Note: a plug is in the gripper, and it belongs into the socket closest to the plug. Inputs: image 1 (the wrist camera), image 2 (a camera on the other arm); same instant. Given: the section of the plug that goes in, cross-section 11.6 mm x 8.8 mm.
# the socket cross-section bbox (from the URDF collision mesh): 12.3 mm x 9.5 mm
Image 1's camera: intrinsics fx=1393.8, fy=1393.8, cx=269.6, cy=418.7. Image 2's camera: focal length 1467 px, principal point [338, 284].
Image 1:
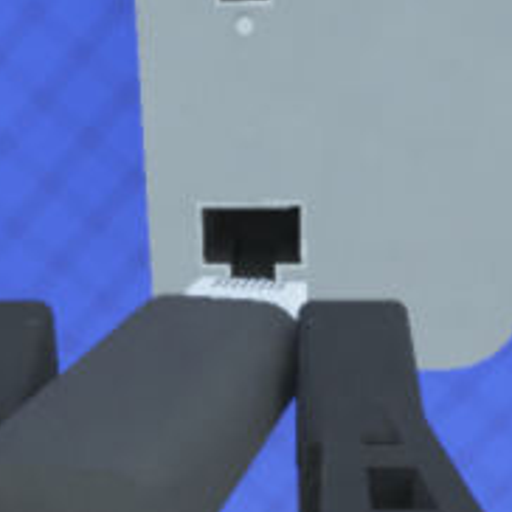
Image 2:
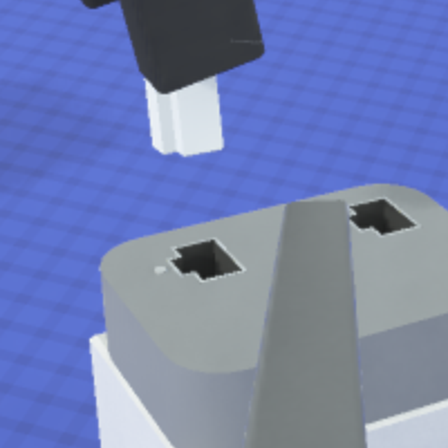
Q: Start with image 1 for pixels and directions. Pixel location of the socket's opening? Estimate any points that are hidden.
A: [251, 235]
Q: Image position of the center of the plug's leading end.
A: [254, 308]
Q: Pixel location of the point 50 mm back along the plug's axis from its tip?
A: [96, 488]
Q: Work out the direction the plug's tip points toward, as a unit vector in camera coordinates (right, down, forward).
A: [0.23, -0.34, 0.91]
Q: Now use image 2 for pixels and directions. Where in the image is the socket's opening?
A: [208, 259]
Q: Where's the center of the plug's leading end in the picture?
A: [191, 145]
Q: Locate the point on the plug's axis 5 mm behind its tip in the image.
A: [187, 114]
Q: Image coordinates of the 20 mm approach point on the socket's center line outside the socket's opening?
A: [202, 151]
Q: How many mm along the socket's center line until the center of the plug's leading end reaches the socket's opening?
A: 23 mm
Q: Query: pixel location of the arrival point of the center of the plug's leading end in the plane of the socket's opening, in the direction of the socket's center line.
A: [198, 268]
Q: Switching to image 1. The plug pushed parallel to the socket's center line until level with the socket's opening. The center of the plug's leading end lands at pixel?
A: [269, 256]
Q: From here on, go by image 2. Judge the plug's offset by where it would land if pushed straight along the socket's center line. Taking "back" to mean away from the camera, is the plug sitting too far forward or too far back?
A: too far forward
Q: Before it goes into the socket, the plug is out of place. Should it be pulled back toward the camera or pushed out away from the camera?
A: Pushed out
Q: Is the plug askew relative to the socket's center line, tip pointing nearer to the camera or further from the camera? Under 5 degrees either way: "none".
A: nearer
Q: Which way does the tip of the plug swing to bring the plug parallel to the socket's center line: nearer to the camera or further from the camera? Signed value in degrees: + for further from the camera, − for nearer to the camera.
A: 9
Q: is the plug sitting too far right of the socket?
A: no
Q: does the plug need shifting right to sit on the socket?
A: yes
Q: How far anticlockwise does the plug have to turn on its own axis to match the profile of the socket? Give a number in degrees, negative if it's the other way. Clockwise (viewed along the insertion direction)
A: 2
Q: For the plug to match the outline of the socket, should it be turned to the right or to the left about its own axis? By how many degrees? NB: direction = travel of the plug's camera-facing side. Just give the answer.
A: right, 2 degrees
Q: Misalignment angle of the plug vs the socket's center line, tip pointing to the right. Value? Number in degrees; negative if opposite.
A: 3
